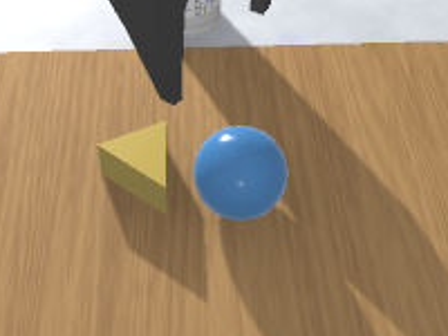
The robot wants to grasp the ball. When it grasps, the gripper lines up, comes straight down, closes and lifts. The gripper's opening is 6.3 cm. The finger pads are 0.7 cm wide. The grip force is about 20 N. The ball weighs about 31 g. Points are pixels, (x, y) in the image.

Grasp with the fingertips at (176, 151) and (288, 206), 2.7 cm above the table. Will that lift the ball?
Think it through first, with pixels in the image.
Way in: clear.
The fingers overlap it by 1.8 cm from their tips.
Width at the pads: 4.3 cm
Once gripped, the pads press on it about 15° from head-on.
Weight: about 31 g
Center of mass: (240, 172), 0.9 cm horizontally from the middle of where it's gripped
The pads can hold that.
Answer: Yes.
